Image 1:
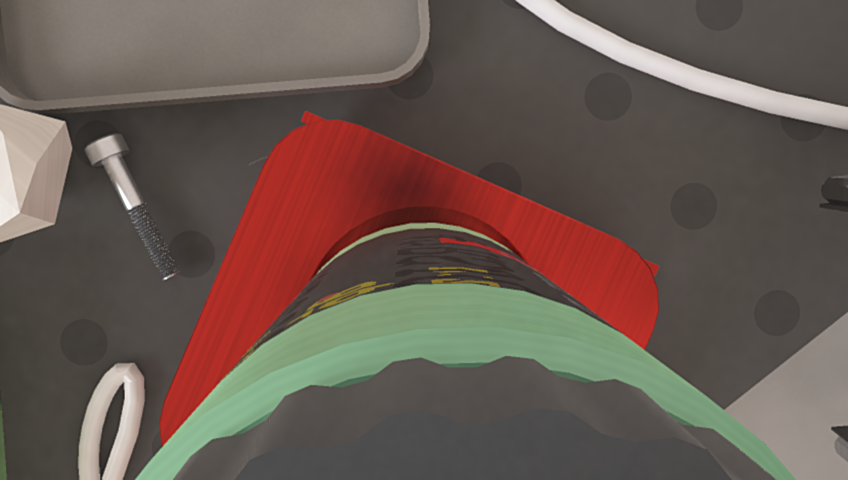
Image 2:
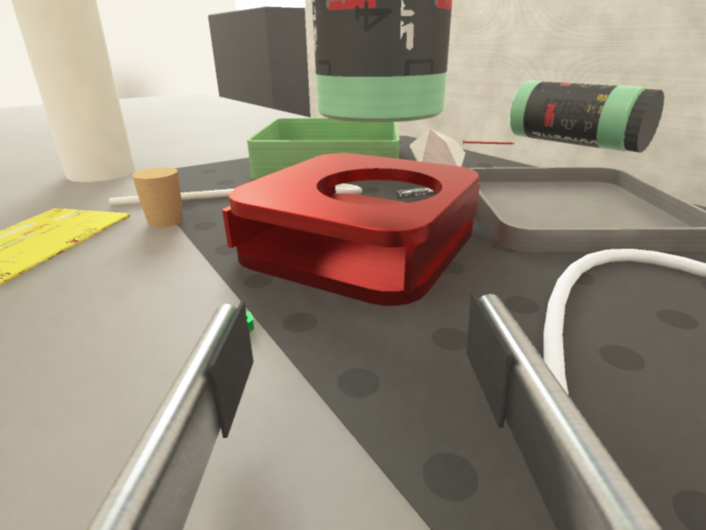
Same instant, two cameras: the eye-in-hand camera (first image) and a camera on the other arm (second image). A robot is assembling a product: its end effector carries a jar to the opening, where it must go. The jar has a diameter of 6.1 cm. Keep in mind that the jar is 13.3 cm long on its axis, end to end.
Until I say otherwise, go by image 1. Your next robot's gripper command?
It's lined up and straight, so slide it straight in.
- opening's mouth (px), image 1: [423, 330]
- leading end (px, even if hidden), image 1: [425, 360]
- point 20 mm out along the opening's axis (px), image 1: [425, 346]
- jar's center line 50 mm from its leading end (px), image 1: [433, 434]
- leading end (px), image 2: [380, 112]
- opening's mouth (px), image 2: [378, 184]
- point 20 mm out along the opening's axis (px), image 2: [379, 145]
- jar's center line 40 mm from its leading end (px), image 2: [381, 18]
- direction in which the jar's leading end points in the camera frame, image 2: [0.02, 0.89, 0.46]
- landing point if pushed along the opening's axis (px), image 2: [379, 183]
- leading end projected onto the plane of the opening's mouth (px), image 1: [422, 330]
